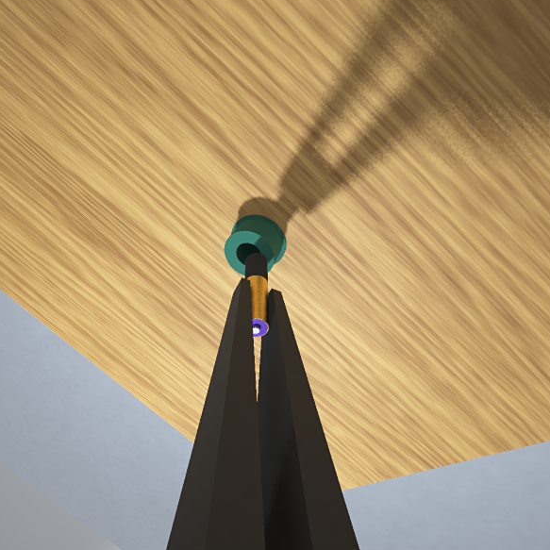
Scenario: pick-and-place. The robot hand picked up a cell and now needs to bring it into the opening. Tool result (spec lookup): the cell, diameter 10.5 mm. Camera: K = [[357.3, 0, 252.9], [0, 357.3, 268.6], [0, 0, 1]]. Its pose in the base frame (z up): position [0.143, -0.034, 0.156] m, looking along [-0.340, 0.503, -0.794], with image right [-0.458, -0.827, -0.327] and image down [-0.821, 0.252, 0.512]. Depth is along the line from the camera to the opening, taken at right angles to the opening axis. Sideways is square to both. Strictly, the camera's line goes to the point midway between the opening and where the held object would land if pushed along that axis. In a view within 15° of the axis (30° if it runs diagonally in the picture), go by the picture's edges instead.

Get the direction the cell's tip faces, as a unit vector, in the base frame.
[0.21, 0.24, -0.95]

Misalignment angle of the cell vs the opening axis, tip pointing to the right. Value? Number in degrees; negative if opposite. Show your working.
Tip at (256, 261)
30 mm back along its center line: (255, 303)
If it were straight, that would be at (233, 297)
The difference has a component of 22.3 px to the right
At about 2.41 px/mm, that's 22.3 / 2.41 = 9.3 mm
Its back end leans asin(9.3 / 30) = 18° that way, so its tip points to the left
Answer: -18

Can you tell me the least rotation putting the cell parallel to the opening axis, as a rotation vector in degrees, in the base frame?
[-14, 12, 0]

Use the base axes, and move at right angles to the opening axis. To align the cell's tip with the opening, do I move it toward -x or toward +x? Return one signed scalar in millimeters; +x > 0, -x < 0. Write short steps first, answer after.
Move to the right ≈ -4.8 mm, along [-0.85, -0.53, 0.00]
Move away from the viewer ≈ 0.7 mm, along [-0.53, 0.85, 0.00]
x: -4.8 × -0.85 + 0.7 × -0.53 = 3.7 mm
Answer: +3.7

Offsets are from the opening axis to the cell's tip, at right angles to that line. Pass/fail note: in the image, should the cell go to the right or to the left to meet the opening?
To the left

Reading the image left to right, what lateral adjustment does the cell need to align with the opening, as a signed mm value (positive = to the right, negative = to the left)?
-4.8 mm
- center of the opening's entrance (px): (248, 255)
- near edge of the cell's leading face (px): (261, 253)
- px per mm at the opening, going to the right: 2.1
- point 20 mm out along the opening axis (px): (233, 276)
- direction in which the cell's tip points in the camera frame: [0.02, -0.60, 0.80]
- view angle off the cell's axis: 36°
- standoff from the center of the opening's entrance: 1.7 mm
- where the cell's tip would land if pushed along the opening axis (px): (257, 259)
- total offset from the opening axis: 4.9 mm
